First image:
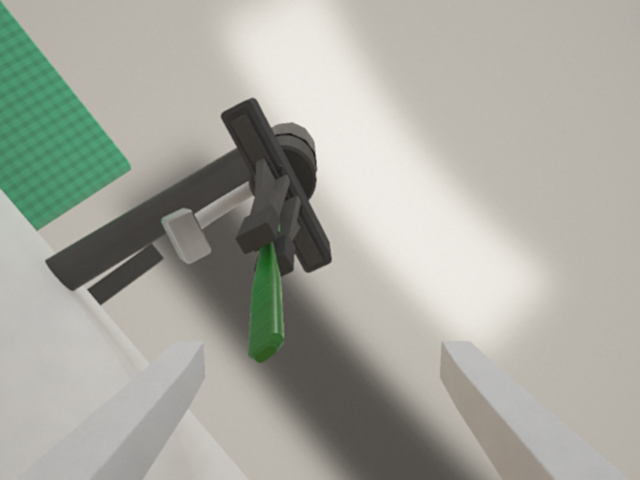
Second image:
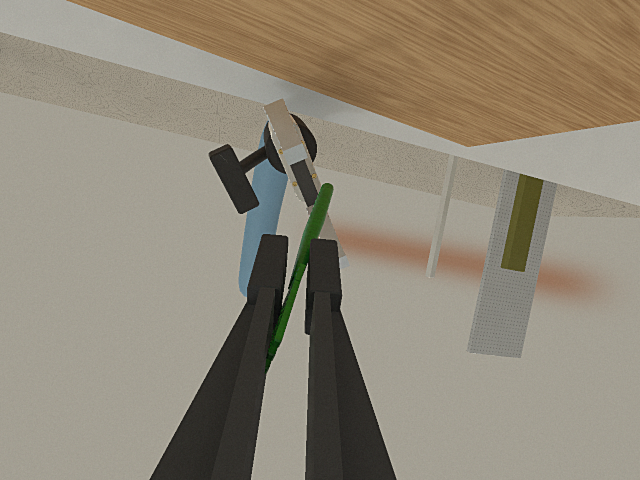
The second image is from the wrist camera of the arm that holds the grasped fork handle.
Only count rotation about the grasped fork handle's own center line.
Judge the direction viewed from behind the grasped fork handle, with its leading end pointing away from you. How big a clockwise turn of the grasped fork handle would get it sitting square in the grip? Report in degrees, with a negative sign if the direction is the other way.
-15.5
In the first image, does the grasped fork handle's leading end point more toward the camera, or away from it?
toward
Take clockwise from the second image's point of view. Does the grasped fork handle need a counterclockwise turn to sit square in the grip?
yes
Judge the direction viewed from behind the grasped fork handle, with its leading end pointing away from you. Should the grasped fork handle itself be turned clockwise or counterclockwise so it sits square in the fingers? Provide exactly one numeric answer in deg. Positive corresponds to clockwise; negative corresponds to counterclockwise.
-15.5
